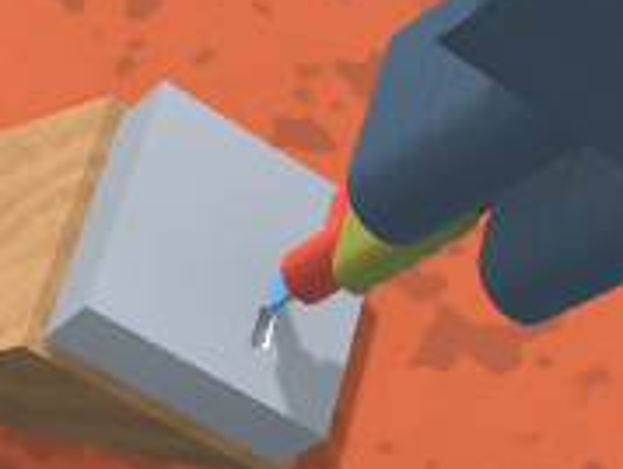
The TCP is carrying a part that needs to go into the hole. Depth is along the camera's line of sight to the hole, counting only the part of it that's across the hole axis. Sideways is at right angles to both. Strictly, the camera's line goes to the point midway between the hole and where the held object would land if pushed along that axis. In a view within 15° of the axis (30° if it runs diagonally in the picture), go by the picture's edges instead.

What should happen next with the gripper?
Shift the part 2.2 mm down in the image and 3.3 mm closer to the camera. Then slide it straight in.
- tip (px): [273, 296]
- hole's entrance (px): [263, 329]
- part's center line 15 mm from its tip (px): [359, 242]
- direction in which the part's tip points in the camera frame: [-0.58, 0.29, 0.76]

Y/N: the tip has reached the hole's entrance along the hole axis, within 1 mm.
yes
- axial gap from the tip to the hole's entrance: 0.2 mm
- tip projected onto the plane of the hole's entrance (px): [272, 296]
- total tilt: 1°
